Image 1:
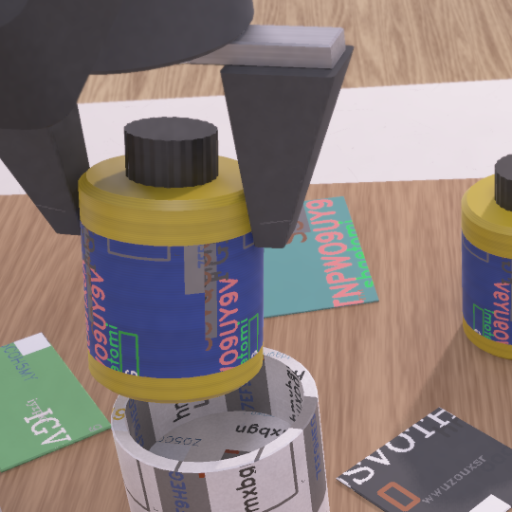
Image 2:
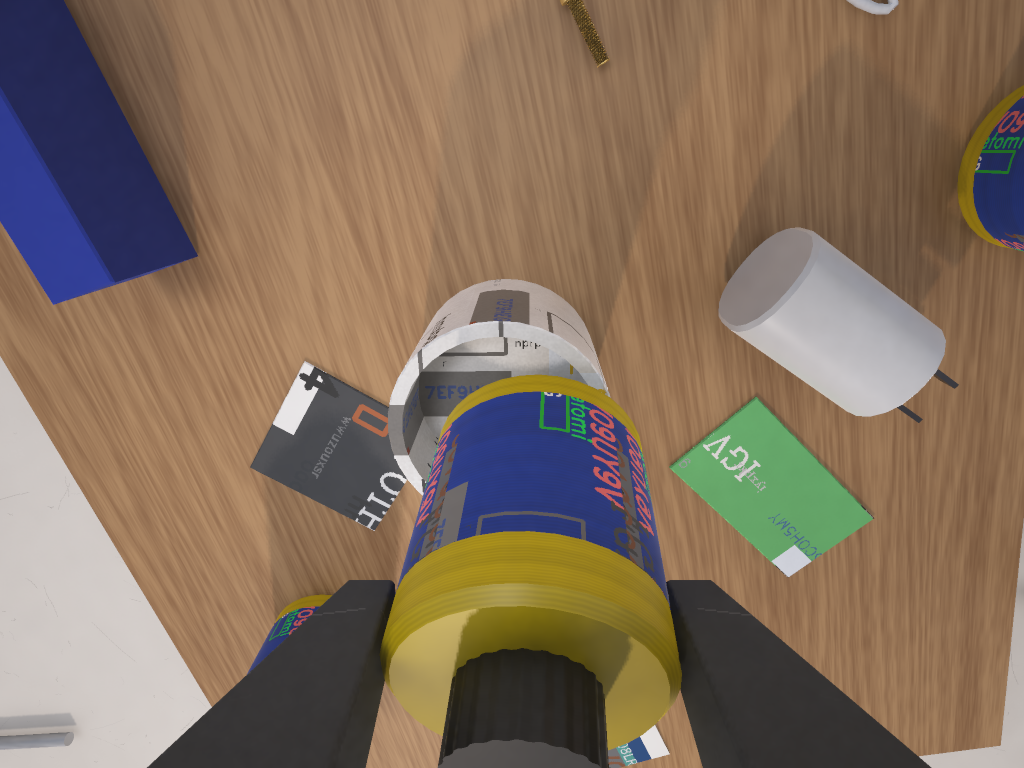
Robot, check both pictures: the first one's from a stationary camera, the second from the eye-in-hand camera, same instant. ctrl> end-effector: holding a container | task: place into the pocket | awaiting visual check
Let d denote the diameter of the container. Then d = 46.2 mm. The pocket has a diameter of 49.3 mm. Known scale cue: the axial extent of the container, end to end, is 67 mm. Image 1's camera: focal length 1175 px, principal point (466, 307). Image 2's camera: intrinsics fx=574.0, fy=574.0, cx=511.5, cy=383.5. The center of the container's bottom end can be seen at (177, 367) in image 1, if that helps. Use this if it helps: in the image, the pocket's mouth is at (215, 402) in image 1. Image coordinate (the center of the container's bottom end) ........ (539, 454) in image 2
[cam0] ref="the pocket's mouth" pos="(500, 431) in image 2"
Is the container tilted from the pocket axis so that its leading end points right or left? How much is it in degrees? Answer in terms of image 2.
right, 2°
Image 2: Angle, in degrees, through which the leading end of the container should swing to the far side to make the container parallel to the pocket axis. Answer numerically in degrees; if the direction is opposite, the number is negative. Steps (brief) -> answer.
If it were straight, the container would be seen about 29° from end-on
It's seen about 41° from end-on
Its rear end leans 41 - 29 = 12° to the far side, so its leading end points to the near side
Answer: +12
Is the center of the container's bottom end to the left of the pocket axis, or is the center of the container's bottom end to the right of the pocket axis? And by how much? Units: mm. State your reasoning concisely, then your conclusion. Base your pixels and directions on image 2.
Leading end at (539, 454), pocket at (500, 431)
Gap along the axis ≈ 11.2 mm
Pushed straight in, it lands at (538, 432)
Its miss has a component of 37.8 px right
Scale that way ≈ 4.02 px/mm
Offset = 37.8 / 4.02 = 9.4 mm
Answer: right, 9.4 mm
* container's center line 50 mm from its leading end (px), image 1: (172, 192)
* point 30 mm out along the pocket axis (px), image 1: (200, 313)
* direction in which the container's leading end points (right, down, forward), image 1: [-0.07, 0.92, 0.39]
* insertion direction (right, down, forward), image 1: [0.01, 0.83, 0.56]
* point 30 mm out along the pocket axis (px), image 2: (493, 498)
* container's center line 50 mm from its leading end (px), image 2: (528, 660)
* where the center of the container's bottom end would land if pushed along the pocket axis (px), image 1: (183, 399)
